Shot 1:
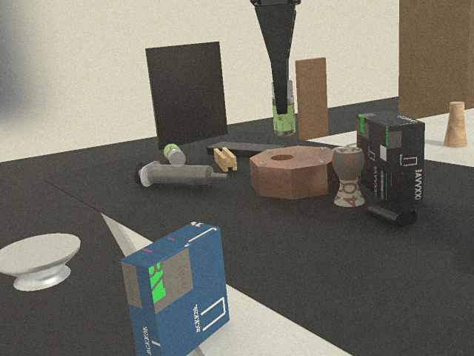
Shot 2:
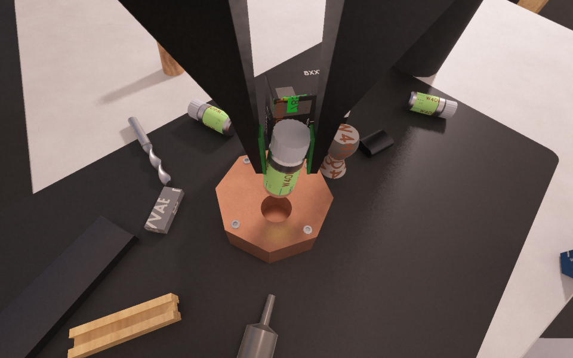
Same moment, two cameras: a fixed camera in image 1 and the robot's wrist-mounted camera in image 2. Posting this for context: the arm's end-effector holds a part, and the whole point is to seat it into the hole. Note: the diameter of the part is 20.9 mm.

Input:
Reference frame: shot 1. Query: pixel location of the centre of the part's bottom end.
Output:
(285, 133)
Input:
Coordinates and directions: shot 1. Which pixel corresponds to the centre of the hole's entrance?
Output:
(281, 157)
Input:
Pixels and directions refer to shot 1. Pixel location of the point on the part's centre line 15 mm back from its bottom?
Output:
(284, 118)
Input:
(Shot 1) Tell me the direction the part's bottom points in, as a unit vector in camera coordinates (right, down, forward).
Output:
[0.10, 0.92, 0.38]
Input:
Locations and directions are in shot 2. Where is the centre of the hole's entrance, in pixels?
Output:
(276, 207)
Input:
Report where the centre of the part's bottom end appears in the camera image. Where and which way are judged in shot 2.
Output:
(278, 185)
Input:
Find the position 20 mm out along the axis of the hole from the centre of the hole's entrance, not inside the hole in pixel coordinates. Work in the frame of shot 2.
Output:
(277, 194)
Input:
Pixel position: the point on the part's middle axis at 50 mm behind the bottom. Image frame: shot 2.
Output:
(292, 134)
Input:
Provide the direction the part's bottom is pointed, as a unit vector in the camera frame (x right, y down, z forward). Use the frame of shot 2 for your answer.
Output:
[-0.17, 0.53, 0.83]
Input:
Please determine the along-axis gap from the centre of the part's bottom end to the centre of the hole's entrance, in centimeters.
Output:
2.42 cm
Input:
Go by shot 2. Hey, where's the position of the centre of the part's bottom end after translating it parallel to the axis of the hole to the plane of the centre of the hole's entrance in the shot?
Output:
(276, 202)
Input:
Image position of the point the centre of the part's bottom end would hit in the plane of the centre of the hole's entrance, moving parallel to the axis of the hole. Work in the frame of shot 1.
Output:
(286, 157)
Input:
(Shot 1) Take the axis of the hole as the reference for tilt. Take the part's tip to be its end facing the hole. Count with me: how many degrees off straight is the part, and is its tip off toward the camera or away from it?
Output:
6 degrees, away from the camera.
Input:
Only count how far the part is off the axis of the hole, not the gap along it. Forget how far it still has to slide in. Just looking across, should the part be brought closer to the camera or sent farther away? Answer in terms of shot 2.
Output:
closer
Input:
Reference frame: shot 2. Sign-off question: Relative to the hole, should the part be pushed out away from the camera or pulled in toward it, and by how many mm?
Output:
In toward the camera, 4.6 mm
